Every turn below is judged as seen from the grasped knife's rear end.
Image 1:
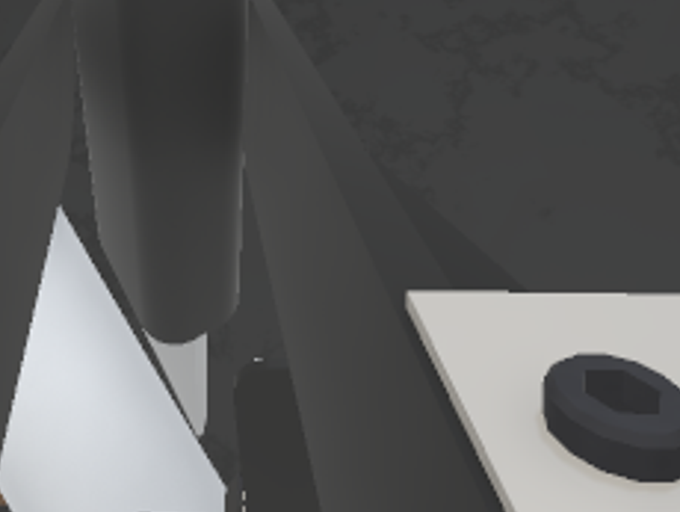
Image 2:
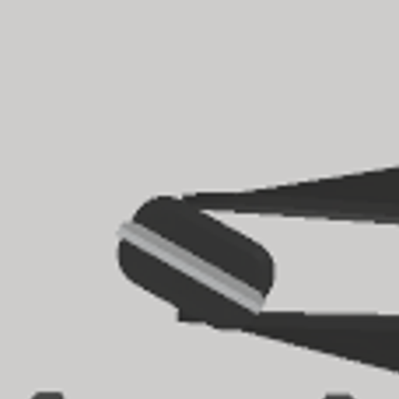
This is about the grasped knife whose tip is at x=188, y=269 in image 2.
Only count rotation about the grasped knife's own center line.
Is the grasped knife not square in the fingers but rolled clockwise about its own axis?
no
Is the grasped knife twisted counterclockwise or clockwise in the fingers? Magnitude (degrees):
27.1° counterclockwise
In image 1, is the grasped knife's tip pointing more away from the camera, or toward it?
away
